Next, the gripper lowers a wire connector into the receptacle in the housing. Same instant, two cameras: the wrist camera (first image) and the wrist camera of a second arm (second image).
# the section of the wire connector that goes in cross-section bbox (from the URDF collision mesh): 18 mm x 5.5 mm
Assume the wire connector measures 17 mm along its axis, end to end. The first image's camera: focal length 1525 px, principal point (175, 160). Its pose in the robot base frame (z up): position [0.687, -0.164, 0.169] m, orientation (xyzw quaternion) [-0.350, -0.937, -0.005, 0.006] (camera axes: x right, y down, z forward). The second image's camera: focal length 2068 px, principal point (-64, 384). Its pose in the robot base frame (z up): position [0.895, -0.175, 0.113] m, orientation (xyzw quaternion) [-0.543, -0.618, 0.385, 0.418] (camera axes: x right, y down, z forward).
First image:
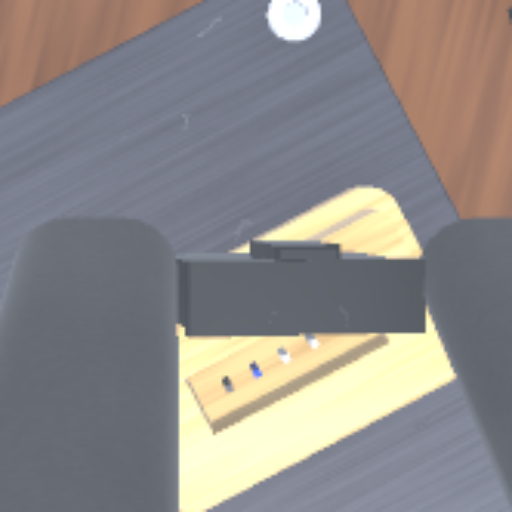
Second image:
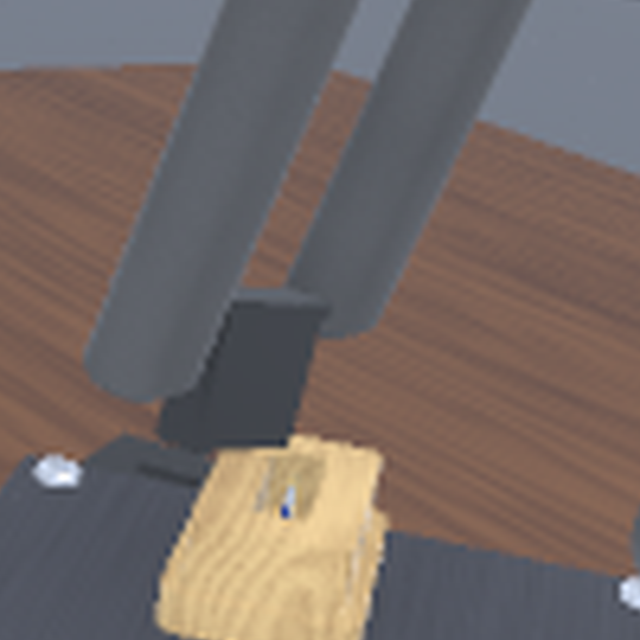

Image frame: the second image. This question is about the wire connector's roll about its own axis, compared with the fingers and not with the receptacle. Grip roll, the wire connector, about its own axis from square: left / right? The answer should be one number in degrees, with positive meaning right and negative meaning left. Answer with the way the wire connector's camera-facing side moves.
0
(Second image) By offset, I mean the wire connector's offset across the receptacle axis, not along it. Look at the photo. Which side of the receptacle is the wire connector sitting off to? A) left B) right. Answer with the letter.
A
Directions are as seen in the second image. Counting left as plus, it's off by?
7.8 mm
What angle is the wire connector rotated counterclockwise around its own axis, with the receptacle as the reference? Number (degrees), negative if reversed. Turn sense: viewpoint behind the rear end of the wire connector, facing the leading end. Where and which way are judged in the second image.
-28
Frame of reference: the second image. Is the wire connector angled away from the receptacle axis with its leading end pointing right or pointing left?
left
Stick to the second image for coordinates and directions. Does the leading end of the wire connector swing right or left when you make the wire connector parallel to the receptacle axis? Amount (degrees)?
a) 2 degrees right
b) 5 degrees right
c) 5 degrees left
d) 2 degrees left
b
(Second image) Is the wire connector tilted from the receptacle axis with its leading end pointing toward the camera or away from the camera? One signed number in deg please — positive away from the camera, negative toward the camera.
-9
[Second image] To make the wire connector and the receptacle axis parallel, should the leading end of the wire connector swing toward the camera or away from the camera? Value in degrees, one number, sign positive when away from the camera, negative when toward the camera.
9
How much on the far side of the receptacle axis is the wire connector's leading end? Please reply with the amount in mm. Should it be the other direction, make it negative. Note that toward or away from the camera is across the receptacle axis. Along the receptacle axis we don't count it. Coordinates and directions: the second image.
1.5
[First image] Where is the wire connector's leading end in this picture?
(257, 283)
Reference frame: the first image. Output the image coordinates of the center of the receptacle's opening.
(287, 360)
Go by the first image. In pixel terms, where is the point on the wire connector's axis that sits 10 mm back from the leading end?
(287, 291)
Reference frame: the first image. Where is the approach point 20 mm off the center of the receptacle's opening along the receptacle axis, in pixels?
(309, 395)
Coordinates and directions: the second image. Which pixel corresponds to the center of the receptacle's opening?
(290, 484)
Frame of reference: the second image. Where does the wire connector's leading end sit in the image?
(223, 443)
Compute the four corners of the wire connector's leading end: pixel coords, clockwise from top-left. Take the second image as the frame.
(153, 438), (249, 432), (289, 447), (195, 455)
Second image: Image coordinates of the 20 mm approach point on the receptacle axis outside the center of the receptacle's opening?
(321, 307)
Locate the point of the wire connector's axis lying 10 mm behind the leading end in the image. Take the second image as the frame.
(245, 354)
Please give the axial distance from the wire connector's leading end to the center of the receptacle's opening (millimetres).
2.7
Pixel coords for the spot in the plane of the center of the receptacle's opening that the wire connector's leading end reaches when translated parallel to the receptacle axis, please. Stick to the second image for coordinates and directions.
(219, 466)
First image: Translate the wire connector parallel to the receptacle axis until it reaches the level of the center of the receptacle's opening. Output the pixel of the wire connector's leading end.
(255, 280)
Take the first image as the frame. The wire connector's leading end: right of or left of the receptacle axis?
left
